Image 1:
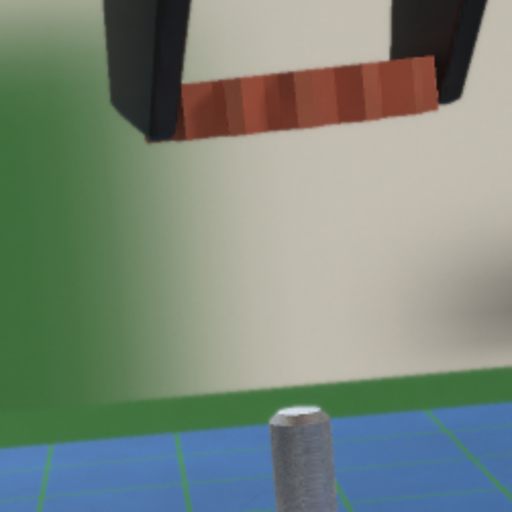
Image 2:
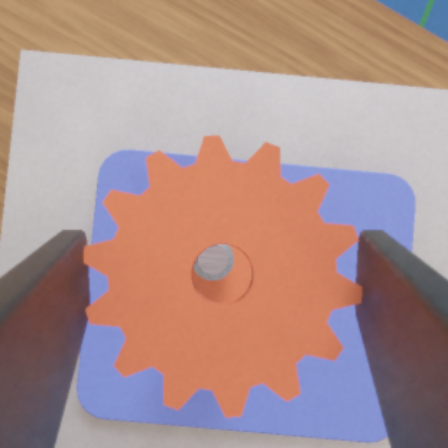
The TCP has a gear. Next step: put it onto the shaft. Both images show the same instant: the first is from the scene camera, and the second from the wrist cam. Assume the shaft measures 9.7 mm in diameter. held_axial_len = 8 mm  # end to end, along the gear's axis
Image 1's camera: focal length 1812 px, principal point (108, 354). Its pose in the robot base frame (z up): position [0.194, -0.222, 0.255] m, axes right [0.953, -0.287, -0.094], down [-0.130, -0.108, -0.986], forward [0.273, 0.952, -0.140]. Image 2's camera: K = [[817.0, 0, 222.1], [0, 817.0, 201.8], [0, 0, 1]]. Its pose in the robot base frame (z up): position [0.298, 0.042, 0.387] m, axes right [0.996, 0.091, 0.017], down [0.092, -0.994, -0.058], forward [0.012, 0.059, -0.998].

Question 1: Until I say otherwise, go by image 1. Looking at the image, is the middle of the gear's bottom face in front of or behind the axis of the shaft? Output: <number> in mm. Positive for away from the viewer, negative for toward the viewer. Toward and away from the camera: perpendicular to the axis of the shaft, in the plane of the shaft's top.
-1.0

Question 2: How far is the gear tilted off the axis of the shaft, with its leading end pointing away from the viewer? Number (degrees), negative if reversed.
0

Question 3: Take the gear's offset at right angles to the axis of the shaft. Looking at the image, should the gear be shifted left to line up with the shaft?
Yes

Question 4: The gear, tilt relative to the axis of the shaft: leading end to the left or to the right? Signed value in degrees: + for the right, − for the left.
1
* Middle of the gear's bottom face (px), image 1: (290, 126)
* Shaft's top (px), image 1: (298, 410)
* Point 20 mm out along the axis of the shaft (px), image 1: (288, 284)
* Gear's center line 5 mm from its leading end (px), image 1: (286, 93)
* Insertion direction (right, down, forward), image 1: [0.09, 0.99, 0.14]
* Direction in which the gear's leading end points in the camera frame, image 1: [0.11, 0.98, 0.14]
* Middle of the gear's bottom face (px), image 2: (222, 273)
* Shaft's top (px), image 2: (212, 259)
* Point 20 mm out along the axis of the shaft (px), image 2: (213, 260)
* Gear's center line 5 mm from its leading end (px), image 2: (222, 274)
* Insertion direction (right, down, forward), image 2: [-0.02, 0.06, 1.00]
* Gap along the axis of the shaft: 44.3 mm
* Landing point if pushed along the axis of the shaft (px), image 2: (219, 267)
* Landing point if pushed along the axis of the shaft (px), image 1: (312, 410)
